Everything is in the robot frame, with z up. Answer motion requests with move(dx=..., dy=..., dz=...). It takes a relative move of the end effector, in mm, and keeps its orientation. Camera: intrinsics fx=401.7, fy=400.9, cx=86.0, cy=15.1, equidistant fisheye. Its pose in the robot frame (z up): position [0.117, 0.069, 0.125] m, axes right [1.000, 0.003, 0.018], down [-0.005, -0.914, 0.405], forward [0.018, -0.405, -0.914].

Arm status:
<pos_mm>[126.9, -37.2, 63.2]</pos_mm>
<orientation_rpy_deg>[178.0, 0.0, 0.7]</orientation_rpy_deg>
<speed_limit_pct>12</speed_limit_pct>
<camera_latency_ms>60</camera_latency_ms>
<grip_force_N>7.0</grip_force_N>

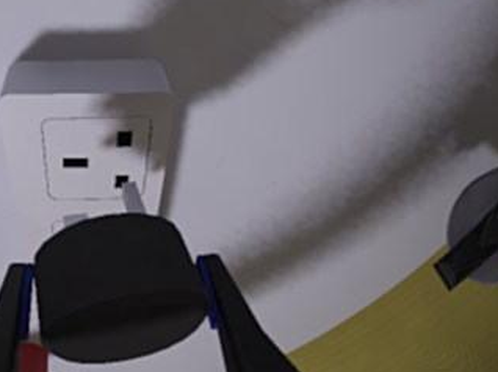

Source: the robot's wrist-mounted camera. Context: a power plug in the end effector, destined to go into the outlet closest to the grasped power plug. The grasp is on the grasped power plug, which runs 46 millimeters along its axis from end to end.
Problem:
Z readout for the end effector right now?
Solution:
63.2 mm
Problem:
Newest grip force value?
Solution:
7.0 N
